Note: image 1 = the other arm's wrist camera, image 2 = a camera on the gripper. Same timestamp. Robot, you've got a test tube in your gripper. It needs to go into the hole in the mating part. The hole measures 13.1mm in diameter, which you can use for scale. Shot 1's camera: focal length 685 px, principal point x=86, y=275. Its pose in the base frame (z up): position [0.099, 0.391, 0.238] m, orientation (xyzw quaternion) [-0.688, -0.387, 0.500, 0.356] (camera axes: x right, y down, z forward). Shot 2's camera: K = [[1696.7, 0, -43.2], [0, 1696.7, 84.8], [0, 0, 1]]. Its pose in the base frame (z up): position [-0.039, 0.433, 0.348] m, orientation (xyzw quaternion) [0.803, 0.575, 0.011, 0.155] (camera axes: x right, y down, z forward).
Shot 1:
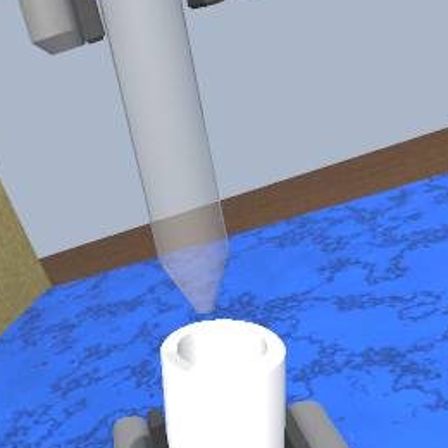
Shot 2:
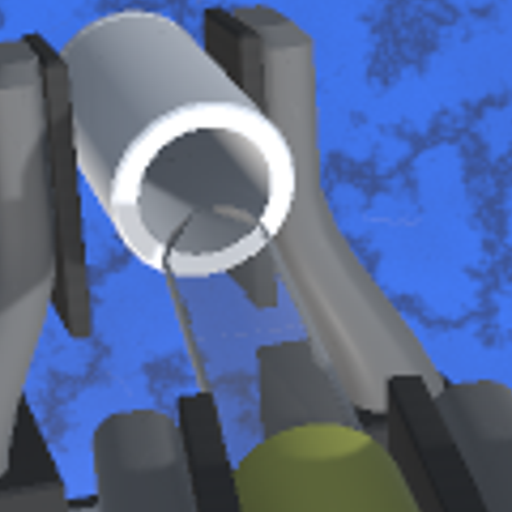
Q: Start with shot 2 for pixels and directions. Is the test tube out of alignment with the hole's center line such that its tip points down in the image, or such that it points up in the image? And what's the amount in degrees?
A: down, 1°
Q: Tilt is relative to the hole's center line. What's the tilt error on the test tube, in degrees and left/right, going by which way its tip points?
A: 8° right
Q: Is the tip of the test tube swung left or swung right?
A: It's swung right.
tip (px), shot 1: x=205, y=309
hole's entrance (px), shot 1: x=221, y=346
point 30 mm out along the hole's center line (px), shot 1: x=214, y=141
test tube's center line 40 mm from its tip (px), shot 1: x=144, y=19
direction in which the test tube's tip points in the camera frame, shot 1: [0.25, 0.90, 0.35]
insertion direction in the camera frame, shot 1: [0.11, 0.92, 0.38]
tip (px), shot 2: x=203, y=218
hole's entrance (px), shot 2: x=205, y=191
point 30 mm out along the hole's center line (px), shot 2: x=321, y=346
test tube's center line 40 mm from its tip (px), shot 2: x=295, y=455
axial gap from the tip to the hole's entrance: 6.0 mm
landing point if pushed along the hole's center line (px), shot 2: x=183, y=191
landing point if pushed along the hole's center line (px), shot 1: x=207, y=346
